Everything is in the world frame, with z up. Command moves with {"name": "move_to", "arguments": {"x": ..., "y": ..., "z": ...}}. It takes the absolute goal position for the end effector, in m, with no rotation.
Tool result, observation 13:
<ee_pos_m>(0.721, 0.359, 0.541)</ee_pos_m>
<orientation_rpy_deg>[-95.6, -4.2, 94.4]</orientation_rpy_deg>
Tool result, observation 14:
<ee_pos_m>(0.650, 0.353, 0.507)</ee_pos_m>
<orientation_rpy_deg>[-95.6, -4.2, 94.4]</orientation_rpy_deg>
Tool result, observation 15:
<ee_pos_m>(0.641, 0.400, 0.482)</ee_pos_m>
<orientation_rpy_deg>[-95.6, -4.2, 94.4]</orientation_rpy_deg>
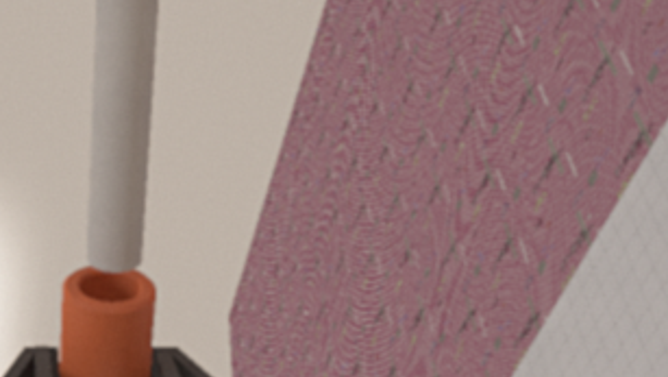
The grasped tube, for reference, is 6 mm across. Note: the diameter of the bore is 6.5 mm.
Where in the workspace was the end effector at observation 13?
(0.721, 0.359, 0.541)
